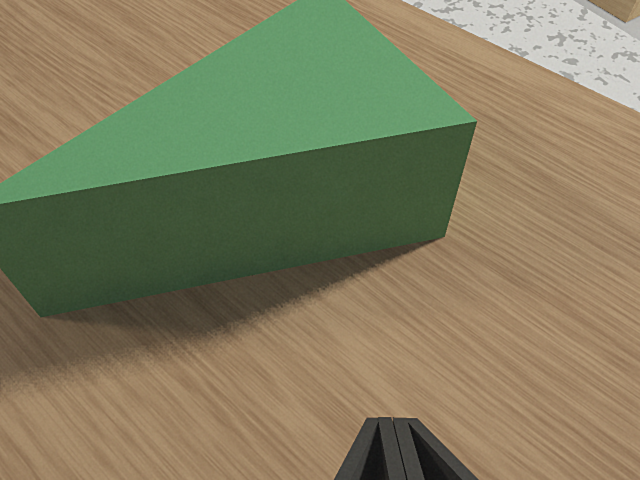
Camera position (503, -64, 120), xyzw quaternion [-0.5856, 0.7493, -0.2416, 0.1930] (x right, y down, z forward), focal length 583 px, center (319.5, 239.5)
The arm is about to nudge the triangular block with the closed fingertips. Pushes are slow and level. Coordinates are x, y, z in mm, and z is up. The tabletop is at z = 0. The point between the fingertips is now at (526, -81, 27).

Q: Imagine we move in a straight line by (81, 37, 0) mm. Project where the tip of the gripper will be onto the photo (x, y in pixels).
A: (123, 140)

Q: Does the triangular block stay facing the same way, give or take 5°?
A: No
